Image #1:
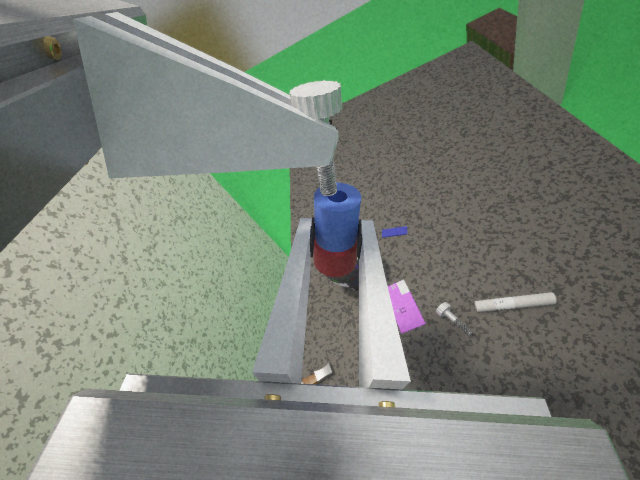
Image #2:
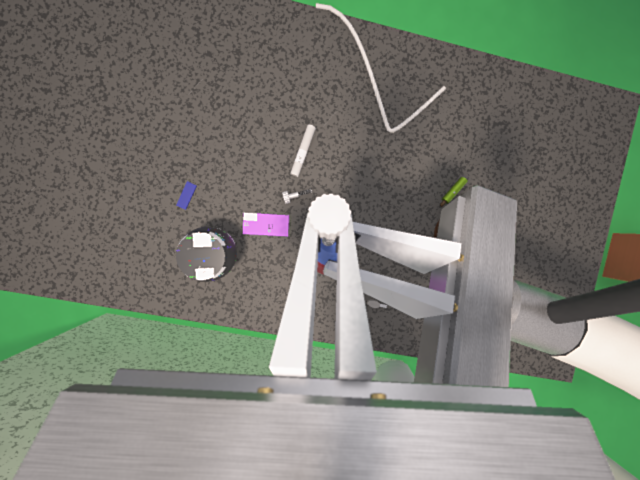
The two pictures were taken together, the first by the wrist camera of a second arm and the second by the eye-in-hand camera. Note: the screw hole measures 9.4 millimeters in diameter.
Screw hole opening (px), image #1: (337, 196)
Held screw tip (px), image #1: (328, 191)
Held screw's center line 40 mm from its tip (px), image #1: (316, 103)
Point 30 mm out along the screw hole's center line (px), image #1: (339, 135)
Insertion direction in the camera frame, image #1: [0.00, 0.69, 0.72]
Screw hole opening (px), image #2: (333, 235)
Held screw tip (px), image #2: (328, 240)
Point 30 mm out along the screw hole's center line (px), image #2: (340, 213)
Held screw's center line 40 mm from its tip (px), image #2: (329, 217)
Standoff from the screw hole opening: 0.8 mm
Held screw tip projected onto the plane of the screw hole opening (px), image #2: (328, 240)
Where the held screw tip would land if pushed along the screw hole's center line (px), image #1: (328, 193)
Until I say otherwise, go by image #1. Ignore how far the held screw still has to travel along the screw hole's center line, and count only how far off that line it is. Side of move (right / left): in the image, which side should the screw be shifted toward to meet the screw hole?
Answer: Right
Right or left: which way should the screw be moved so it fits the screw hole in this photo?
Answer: right
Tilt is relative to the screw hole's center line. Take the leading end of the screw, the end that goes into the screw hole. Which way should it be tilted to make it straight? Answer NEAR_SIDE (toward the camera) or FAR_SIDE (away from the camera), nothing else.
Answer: FAR_SIDE
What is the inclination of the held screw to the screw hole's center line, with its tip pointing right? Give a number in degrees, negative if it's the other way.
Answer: 7
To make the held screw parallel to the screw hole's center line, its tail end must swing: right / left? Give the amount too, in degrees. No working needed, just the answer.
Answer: Right, 7°
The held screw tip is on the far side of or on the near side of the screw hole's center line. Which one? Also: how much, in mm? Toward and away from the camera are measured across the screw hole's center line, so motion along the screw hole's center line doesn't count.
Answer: Far side, 2.2 mm
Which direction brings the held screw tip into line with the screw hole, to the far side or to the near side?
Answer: Near side
